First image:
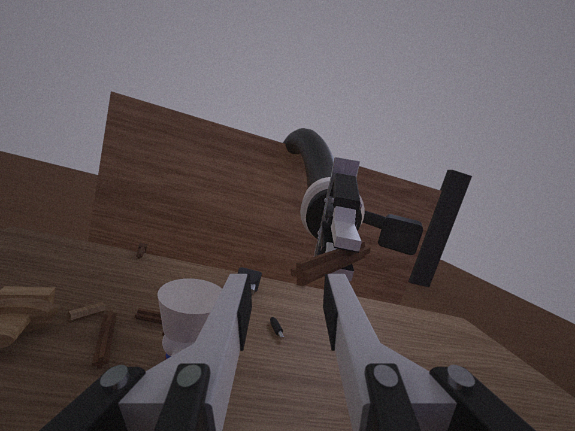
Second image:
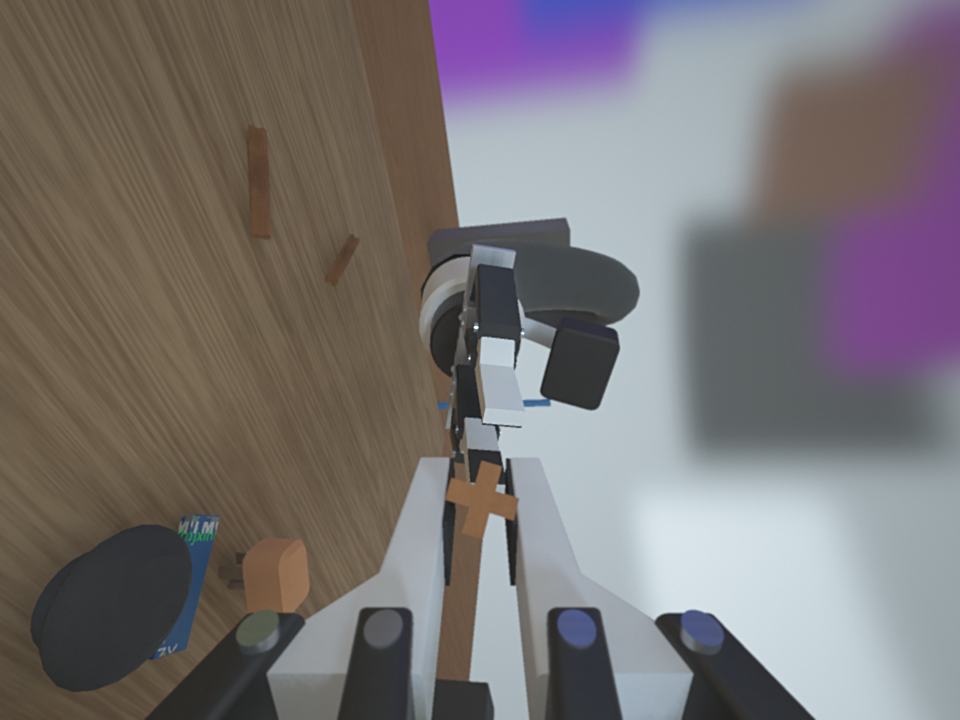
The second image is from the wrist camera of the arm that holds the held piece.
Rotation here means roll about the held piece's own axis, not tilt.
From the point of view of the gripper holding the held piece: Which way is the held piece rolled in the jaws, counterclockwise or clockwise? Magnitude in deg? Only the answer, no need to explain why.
16° clockwise
